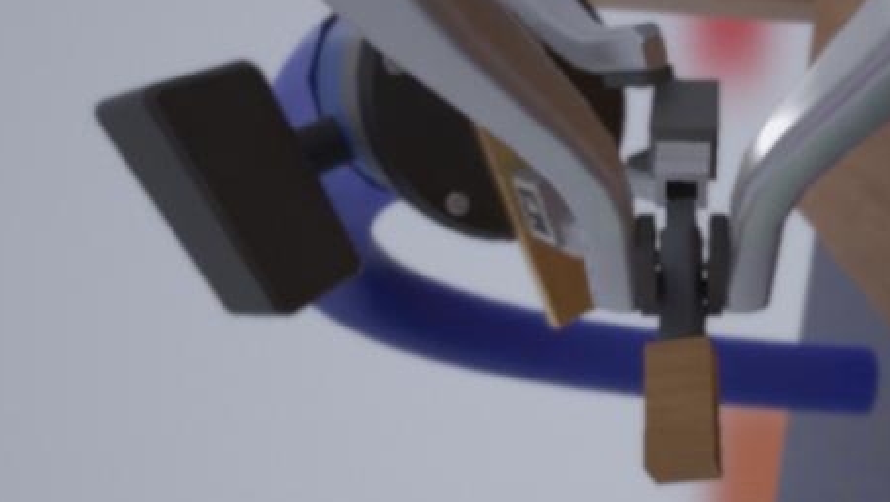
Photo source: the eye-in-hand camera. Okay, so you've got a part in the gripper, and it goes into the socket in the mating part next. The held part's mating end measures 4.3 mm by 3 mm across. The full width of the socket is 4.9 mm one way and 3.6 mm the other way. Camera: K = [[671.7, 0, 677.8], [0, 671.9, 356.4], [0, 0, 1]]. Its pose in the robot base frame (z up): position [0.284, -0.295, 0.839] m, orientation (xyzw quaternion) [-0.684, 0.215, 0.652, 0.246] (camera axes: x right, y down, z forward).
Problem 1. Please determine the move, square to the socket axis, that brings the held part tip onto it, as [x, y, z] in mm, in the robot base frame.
[1.3, 0.0, 0.1]
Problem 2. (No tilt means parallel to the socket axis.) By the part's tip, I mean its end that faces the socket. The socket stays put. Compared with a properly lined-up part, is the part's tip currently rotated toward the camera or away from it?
The tip is rotated 7° toward the camera.
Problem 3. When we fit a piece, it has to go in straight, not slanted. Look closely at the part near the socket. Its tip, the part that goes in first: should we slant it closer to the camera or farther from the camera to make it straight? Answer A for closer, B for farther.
B
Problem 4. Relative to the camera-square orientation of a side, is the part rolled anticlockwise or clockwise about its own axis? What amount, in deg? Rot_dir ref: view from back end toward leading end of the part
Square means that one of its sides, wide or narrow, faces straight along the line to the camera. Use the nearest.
Anticlockwise, 13 degrees
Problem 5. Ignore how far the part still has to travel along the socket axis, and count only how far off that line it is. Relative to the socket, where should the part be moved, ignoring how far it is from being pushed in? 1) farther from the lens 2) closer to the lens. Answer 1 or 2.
2
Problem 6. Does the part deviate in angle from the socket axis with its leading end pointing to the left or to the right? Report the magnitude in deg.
Left, 3 degrees
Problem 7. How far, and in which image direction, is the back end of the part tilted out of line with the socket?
3° to the right
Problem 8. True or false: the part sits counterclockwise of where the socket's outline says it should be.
True.
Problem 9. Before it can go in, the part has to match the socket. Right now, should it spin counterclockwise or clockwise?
clockwise
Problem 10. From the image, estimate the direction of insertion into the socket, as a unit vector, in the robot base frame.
[0.00, 1.00, -0.02]
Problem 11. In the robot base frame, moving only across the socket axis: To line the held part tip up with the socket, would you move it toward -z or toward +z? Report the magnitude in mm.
0 mm
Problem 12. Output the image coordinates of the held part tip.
[680, 206]
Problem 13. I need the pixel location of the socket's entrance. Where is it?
[681, 190]
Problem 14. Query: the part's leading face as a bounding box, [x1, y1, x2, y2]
[664, 196, 697, 215]
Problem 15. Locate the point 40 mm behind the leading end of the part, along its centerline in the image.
[683, 460]
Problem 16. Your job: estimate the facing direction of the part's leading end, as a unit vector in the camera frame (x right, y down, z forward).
[-0.01, -0.85, 0.52]
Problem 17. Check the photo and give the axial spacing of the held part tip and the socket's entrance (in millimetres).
2 mm
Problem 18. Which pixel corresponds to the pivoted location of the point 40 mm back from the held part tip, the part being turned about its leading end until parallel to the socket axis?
[666, 441]
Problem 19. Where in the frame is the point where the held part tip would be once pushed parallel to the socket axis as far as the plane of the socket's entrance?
[681, 198]
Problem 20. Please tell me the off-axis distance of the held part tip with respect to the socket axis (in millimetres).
1 mm
